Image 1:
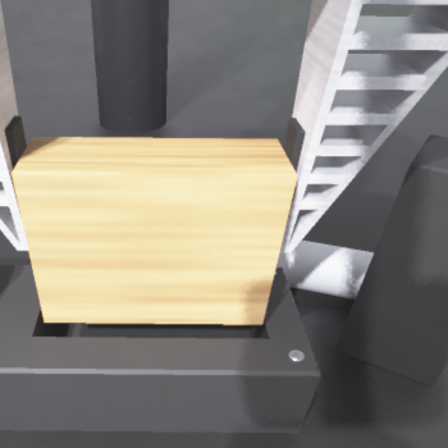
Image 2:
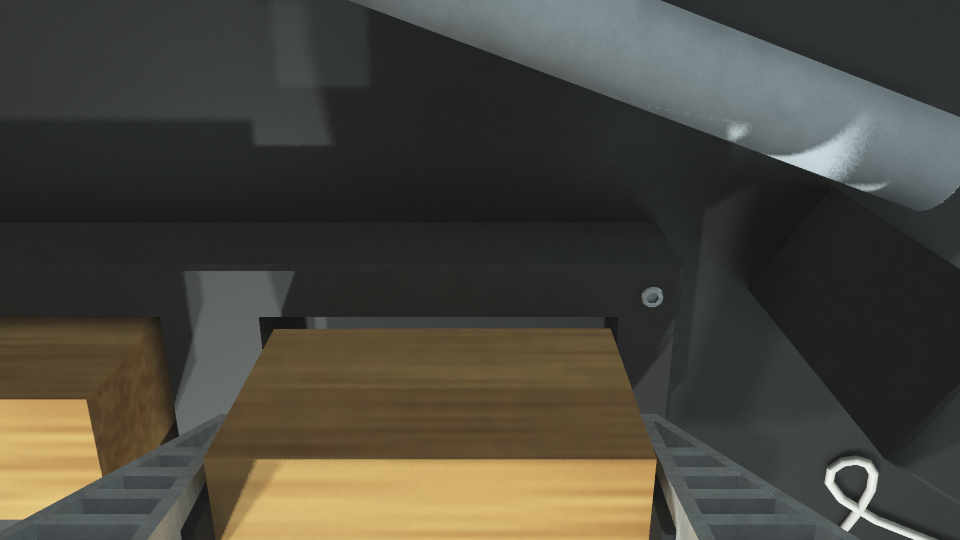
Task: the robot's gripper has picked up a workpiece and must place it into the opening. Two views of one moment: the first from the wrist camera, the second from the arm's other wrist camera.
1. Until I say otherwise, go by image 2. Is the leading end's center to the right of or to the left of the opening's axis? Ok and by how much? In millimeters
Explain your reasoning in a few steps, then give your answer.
Leading end at [443, 383], opening at [439, 383]
Gap along the axis ≈ 2.1 mm
Pushed straight in, it lands at [443, 378]
Its miss has a component of 3.5 px right
Scale that way ≈ 5.45 px/mm
Offset = 3.5 / 5.45 = 0.6 mm
So: Right, 0.6 mm
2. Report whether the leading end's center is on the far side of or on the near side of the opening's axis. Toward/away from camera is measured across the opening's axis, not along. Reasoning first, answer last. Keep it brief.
Image 2: leading end at [443, 383], opening at [439, 383]
Image 1: leading end at [153, 299], opening at [151, 307]
Let g be the gap along the axis, d the offset away from image 2's camera, and s the offset to the right in image 2
s ≈ 0.6 mm
In image 2 it looks 0.0 mm out along the axis: 0.49 g + 0.87 d = 0.0
In image 1 it looks 2.3 mm out along the axis: 0.8 g - 0.59 d - 0.06 s = 2.3
Solving: g = 2.1 mm, d = -1.2 mm
So: Near side
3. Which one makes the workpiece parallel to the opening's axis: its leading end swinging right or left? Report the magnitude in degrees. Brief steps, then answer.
Leading end at [443, 383]
30 mm back along its center line: [435, 486]
If it were straight, that would be at [435, 486]
The difference has a component of 0.1 px right
At about 6.84 px/mm, that's 0.1 / 6.84 = 0.0 mm
Its tail end leans asin(0.0 / 30) = 0° that way
So: 0 degrees
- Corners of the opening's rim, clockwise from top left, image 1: [49, 280], [254, 282], [269, 338], [31, 336]
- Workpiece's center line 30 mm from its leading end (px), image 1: [154, 195]
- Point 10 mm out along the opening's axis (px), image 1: [151, 277]
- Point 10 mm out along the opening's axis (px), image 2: [437, 412]
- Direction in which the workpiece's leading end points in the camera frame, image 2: [0.00, -0.37, 0.93]
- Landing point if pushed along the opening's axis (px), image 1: [153, 305]
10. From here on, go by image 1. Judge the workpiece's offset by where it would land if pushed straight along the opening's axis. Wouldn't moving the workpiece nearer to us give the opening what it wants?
Yes
